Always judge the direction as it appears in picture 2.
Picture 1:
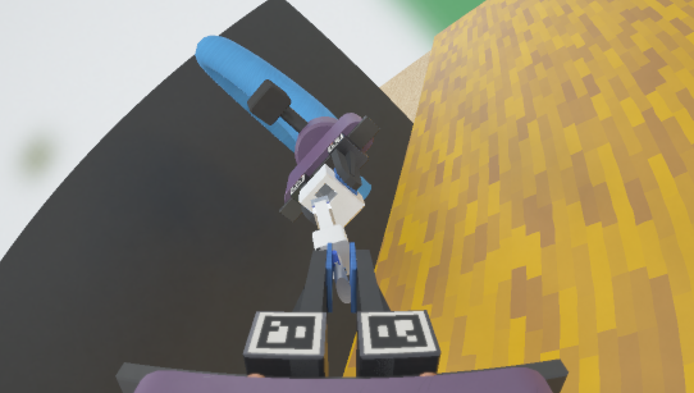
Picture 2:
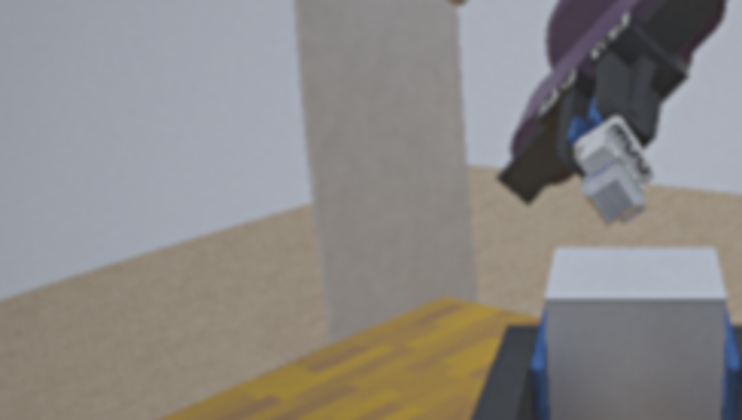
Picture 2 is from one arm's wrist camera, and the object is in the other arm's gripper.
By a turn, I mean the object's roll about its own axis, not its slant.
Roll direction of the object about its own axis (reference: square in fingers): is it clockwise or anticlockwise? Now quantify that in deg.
Clockwise, 13°
